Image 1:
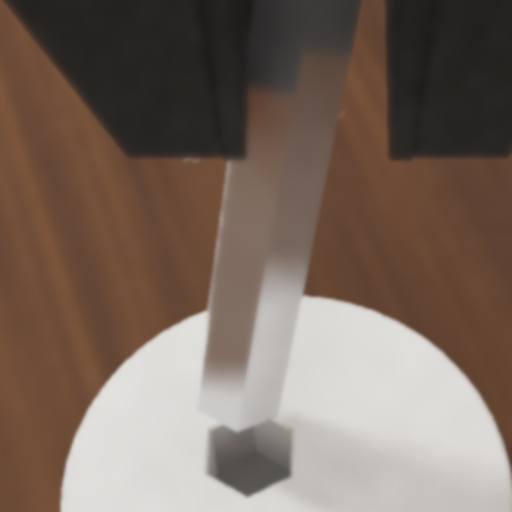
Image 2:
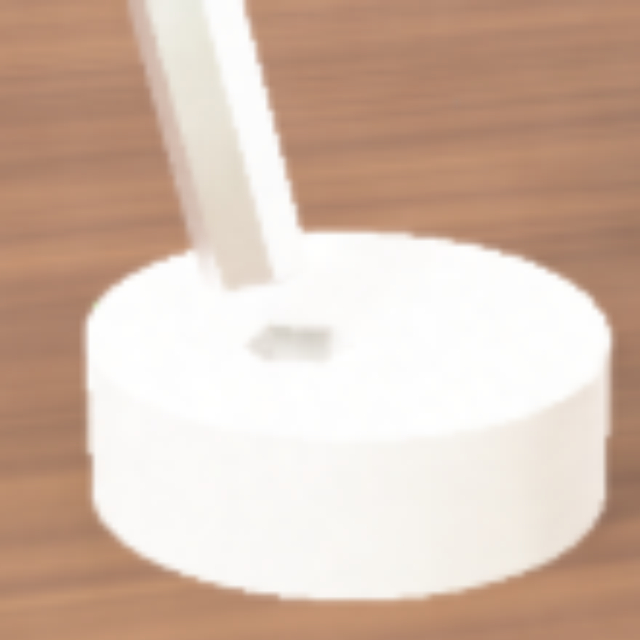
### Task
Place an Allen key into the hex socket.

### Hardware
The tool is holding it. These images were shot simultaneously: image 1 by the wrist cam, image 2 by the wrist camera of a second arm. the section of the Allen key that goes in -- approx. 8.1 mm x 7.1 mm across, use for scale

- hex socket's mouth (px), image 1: [250, 451]
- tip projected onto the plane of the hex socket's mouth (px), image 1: [240, 422]
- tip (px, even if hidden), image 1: [237, 398]
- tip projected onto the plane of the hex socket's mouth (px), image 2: [258, 347]
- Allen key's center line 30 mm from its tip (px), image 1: [281, 135]
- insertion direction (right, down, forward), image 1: [0.00, 0.53, 0.85]
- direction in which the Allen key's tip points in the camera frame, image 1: [-0.15, 0.73, 0.67]
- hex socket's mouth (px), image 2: [296, 343]

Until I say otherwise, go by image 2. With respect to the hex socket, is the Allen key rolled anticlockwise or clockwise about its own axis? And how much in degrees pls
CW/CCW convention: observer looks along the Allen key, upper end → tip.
anticlockwise, 1 degree

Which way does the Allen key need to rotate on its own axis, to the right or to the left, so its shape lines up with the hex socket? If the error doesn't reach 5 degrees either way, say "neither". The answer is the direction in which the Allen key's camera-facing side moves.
neither
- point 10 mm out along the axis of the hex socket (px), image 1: [245, 404]

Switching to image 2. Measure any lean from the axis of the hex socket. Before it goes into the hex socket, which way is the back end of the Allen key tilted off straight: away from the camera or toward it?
The back end is tilted 10° away from the camera.

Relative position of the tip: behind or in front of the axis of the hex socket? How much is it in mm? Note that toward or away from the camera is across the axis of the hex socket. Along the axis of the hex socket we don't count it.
in front, 0.7 mm

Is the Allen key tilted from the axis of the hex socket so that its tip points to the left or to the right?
right

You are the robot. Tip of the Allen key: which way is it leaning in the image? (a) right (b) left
a
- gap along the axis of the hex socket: 5.0 mm
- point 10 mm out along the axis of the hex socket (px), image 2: [295, 214]

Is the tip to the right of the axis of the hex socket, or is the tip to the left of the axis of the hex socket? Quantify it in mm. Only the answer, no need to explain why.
left, 2.9 mm

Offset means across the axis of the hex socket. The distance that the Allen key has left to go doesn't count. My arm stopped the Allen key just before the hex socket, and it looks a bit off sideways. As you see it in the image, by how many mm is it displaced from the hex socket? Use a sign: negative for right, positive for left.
+2.9 mm
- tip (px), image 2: [257, 282]
